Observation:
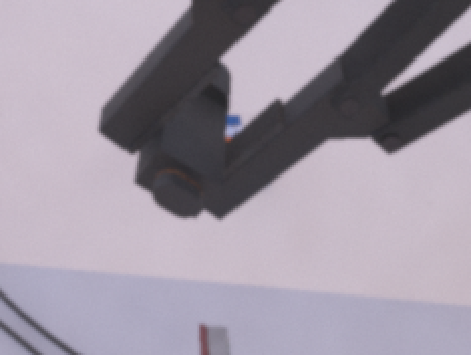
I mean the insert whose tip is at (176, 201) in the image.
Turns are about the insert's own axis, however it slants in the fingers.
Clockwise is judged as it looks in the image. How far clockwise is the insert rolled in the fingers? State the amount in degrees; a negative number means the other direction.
-7.5

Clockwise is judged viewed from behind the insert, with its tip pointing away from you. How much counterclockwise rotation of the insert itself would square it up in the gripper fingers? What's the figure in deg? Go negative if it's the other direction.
+7.5
